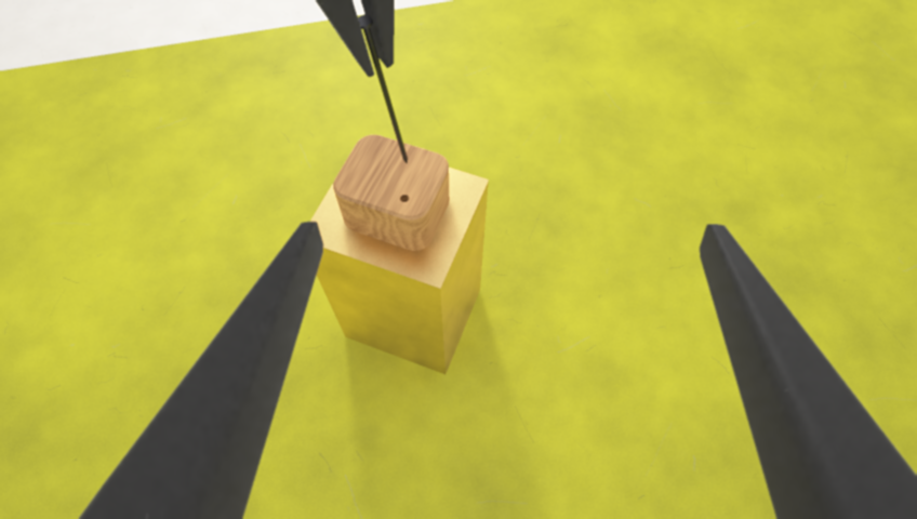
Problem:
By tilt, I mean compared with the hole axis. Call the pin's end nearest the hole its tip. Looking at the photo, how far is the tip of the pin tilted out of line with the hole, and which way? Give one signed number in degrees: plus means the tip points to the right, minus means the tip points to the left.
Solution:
6°
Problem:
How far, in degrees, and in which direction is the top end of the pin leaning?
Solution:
6° to the left
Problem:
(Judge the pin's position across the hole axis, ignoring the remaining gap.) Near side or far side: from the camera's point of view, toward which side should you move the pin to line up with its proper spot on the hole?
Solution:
Near side
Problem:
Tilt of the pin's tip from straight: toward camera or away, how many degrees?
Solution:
Away, 2°
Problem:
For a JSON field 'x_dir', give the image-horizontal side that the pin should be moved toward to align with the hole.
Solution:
left
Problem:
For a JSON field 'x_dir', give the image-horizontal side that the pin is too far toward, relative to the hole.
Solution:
right
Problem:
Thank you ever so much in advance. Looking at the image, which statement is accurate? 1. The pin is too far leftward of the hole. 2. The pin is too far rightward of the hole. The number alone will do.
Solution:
2
